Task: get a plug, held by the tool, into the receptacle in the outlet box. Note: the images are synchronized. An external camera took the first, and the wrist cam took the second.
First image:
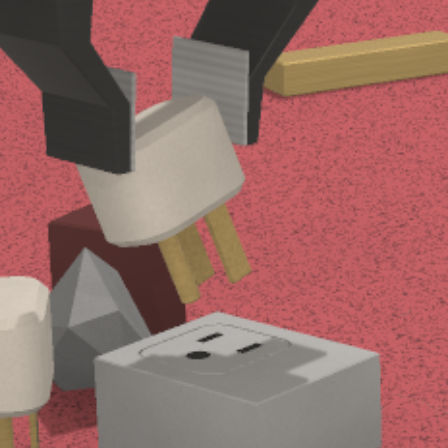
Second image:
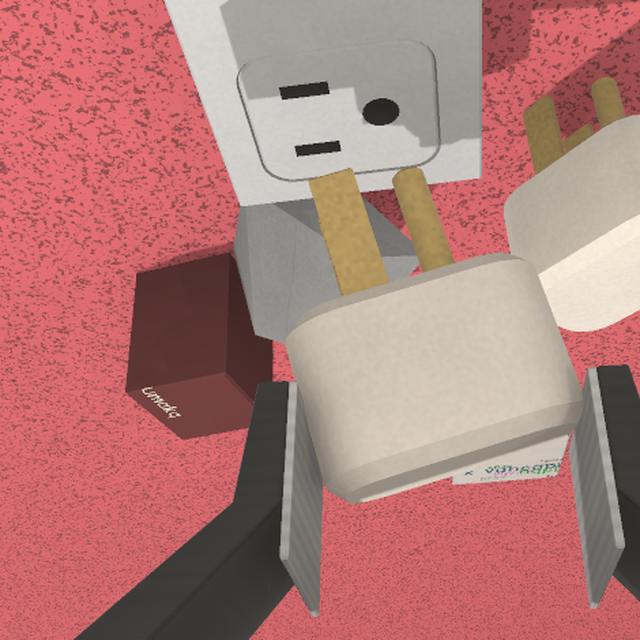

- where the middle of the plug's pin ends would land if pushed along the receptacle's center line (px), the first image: [211, 353]
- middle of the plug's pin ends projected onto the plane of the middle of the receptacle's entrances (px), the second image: [361, 106]
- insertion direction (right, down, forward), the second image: [-0.06, -0.85, 0.52]
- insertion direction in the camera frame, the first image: [0.05, 0.96, 0.28]
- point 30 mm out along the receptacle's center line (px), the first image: [209, 226]
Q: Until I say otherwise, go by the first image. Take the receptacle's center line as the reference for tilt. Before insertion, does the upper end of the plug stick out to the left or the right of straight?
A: left
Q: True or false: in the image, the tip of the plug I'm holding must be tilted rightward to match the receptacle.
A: False
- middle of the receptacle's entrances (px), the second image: [343, 116]
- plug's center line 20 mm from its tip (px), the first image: [177, 211]
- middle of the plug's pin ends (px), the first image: [208, 289]
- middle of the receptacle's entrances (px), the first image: [215, 348]
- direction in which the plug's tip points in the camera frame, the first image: [0.37, 0.90, 0.23]
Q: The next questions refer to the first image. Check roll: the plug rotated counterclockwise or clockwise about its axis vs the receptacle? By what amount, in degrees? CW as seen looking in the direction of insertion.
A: 1° clockwise
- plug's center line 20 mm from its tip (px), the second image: [409, 309]
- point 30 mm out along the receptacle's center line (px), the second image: [353, 274]
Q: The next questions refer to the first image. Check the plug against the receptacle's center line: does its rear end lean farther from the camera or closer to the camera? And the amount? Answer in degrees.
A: 1° farther
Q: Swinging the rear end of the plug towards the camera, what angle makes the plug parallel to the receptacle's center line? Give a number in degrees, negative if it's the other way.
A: 1
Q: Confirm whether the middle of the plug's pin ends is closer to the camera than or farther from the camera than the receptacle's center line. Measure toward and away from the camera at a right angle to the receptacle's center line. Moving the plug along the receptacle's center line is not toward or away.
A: closer
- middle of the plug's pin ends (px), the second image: [367, 185]
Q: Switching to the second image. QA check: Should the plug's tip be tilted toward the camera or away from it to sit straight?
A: The tip should be tilted 14° away from the camera.
